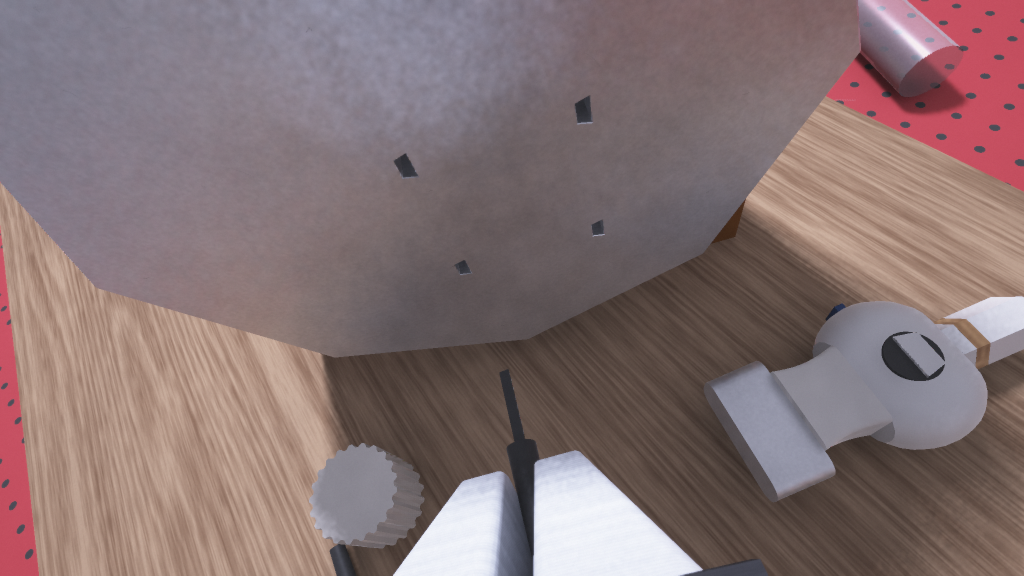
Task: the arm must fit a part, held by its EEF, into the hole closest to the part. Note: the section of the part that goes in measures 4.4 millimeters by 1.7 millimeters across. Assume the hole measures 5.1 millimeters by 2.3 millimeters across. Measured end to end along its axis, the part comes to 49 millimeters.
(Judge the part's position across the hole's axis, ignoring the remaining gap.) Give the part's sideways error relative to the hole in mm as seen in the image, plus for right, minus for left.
+4 mm

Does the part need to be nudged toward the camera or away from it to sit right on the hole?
Away from it

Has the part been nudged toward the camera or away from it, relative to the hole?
Toward it

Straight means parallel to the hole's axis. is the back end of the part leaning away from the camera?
no
